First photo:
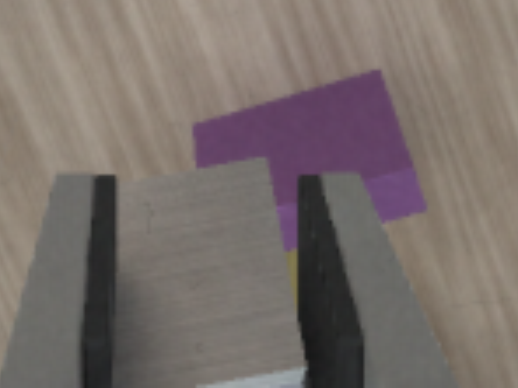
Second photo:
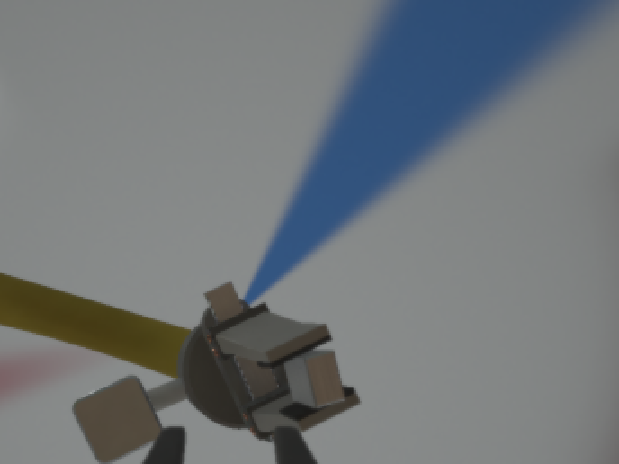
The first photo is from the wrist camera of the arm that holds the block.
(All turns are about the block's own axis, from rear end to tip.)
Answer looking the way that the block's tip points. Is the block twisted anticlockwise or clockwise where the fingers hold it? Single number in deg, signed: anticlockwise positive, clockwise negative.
10
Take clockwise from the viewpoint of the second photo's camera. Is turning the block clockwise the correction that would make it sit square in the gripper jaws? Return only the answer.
no
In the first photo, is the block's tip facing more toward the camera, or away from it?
away
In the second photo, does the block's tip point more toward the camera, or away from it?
toward
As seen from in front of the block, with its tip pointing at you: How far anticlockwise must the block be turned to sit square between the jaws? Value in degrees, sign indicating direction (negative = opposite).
10
